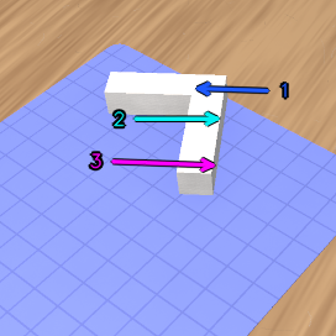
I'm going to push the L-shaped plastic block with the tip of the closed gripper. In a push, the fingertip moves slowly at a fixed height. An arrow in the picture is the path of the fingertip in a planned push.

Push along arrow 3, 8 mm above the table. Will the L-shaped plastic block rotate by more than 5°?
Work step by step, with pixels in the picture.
The push goes from (113, 161) to (212, 165).
In the picture, it goes mostly right.
The center of mass is at (182, 116).
The push's line passes below the center of mass.
Pushing right, below the center of mass, turns it counterclockwise.
Answer: Yes
